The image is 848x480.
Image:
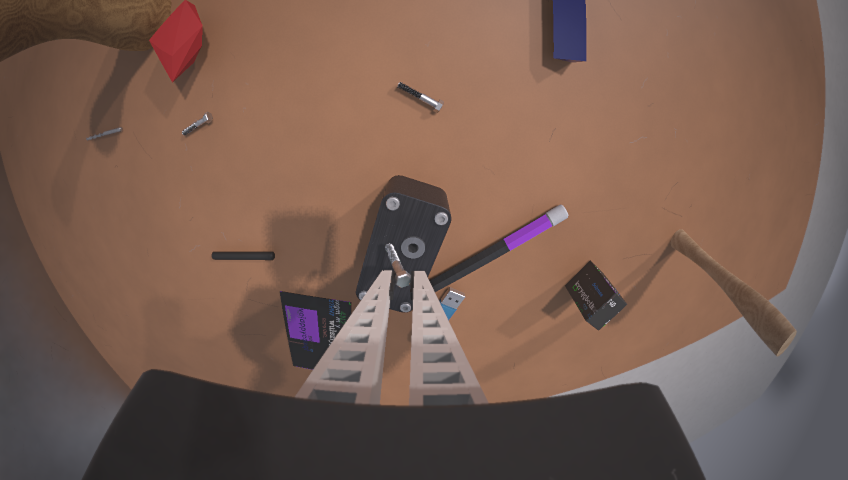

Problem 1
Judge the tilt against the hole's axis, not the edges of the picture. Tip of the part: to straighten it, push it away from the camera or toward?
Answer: Away
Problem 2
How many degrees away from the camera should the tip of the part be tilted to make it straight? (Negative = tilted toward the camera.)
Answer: 4°
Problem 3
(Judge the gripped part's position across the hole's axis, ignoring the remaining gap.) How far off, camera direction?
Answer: 5.9 mm too close to the camera.
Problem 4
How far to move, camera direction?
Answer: 5.9 mm away from the camera.
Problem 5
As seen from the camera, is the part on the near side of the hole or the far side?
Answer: near
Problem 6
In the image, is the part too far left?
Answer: Yes
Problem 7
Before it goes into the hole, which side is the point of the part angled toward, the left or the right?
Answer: It's angled toward the left.
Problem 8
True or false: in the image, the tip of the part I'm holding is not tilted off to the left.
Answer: False
